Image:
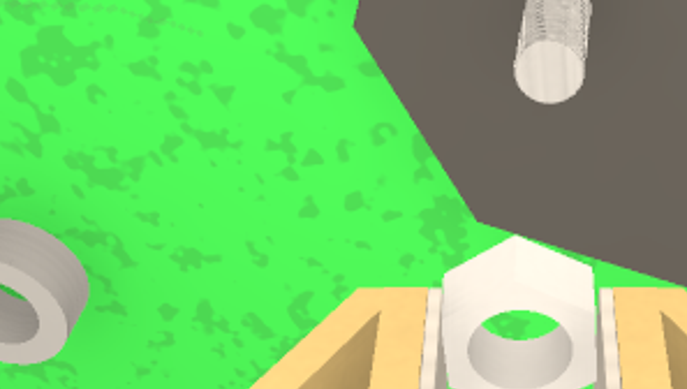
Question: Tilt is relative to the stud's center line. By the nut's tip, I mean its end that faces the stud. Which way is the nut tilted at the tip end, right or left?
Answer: Left
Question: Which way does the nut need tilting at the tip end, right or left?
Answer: Right
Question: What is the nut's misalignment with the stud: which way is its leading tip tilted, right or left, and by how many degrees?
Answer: Left, 5 degrees
